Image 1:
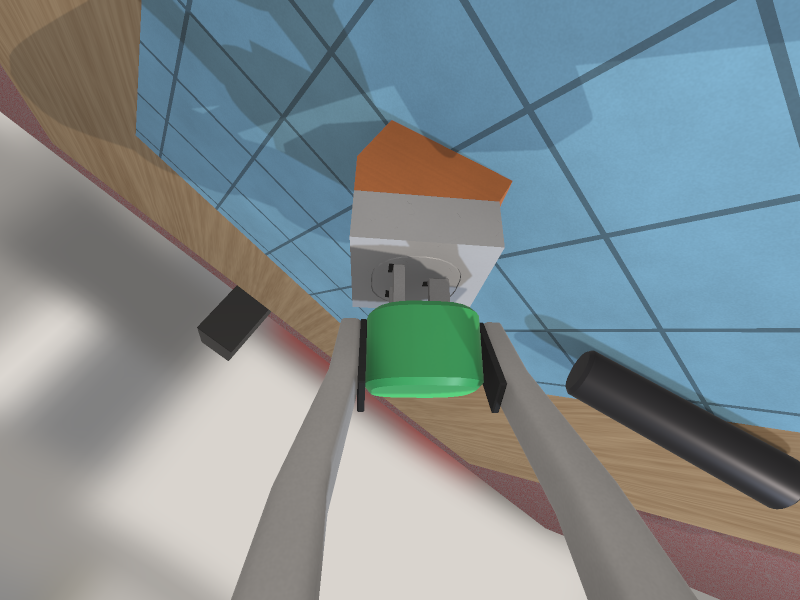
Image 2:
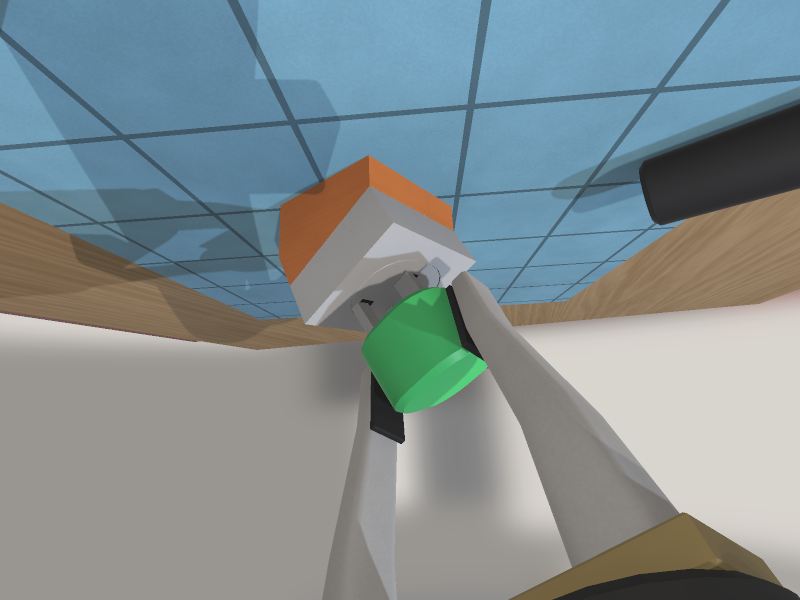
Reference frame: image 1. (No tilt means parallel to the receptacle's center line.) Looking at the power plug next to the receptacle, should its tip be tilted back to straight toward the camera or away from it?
Its tip should be tilted back away from the camera.

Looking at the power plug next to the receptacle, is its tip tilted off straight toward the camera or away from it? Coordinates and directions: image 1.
Its tip is tilted off toward the camera.

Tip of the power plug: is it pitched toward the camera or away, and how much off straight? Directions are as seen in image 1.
Toward, 7°

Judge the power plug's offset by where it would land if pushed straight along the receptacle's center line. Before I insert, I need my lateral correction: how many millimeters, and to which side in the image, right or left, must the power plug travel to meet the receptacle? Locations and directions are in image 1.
2.0 mm, left

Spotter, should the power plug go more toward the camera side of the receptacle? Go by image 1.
No

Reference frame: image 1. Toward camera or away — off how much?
6.2 mm toward the camera.
